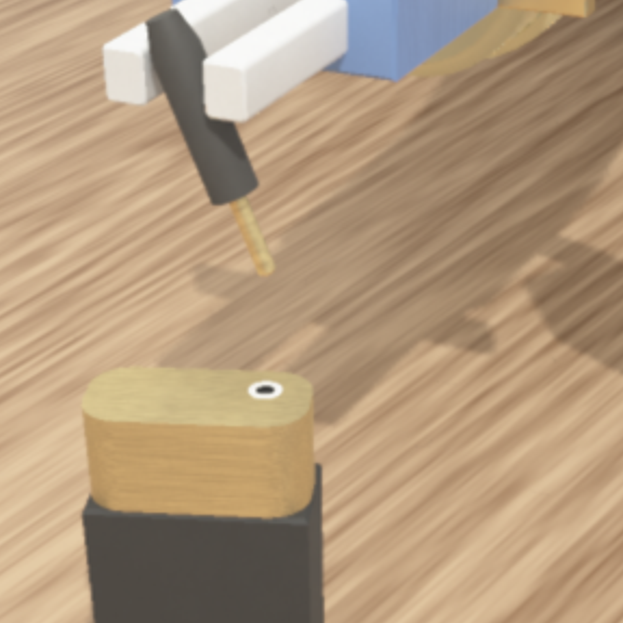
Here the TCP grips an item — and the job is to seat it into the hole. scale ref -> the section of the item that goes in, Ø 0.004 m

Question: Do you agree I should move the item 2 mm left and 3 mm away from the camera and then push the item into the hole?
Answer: Not yet. That move goes the wrong way. Tilt the item's top 20° right and 7° toward the camera, pivoting on its tip. Move the item 2 mm left and 3 mm toward the camera. Then push it straight in.
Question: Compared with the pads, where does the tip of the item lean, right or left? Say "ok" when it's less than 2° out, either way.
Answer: right
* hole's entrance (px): [265, 390]
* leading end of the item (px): [268, 272]
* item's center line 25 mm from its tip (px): [222, 161]
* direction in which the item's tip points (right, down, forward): [0.39, 0.80, 0.47]
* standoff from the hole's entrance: 26 mm
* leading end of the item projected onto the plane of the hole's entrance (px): [272, 383]
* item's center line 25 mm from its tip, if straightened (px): [264, 157]
